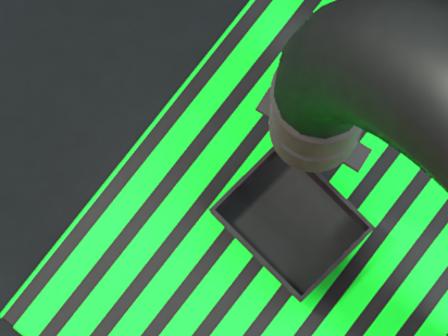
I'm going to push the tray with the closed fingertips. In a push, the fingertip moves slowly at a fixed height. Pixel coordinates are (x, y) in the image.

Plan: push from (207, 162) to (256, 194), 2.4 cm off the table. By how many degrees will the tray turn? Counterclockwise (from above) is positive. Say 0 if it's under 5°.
0
